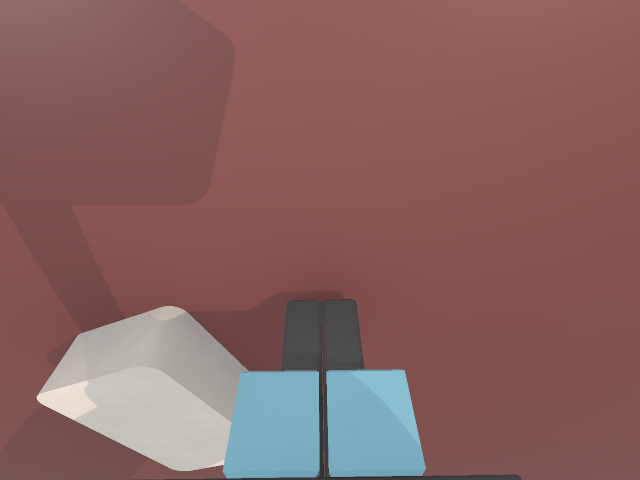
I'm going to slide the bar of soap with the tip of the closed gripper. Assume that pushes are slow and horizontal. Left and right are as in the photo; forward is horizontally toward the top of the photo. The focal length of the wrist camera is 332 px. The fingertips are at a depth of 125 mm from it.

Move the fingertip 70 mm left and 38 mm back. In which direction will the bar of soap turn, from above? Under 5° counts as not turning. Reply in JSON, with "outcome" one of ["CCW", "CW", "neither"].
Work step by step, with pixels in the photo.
The push goes from [321, 311] to [165, 367].
In the photo, it goes mostly left.
The center of mass is at [178, 399]. Projected to the push's height, it's at [182, 385].
The push's line passes above the center of mass.
Pushing left, above the center of mass, turns it counterclockwise.
Answer: {"outcome": "CCW"}
